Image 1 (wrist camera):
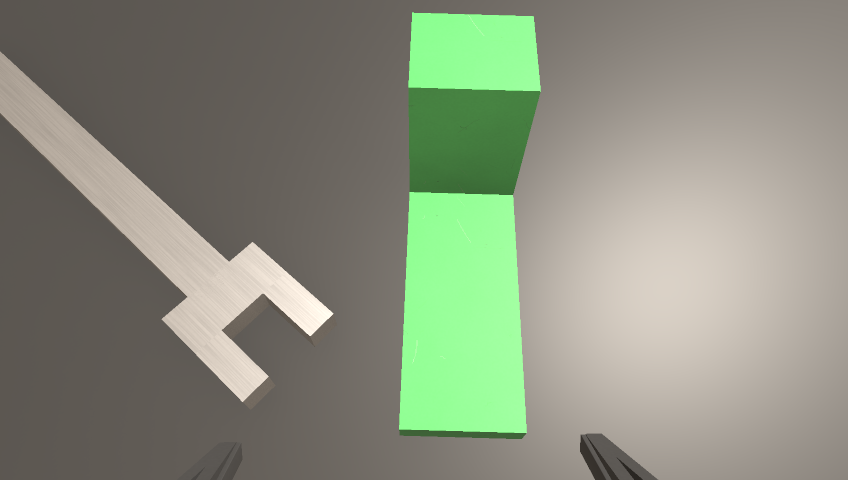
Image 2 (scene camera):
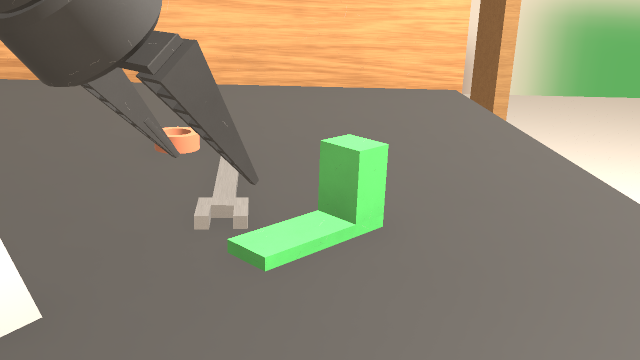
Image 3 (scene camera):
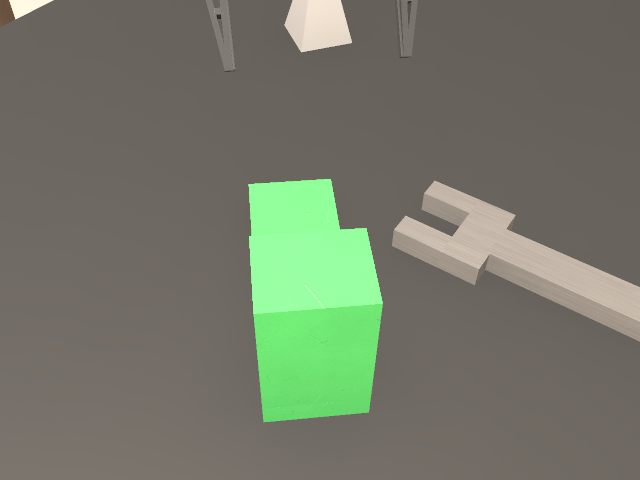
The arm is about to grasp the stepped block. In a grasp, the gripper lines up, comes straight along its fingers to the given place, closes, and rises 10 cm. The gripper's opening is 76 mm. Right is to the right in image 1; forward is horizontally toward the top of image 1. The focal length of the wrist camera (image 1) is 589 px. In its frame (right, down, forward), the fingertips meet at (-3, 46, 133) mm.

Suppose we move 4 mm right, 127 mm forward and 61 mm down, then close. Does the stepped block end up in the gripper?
Yes

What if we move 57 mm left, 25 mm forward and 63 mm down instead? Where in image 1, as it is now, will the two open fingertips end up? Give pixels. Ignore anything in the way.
(132, 403) and (357, 398)

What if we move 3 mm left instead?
(230, 450) and (568, 442)
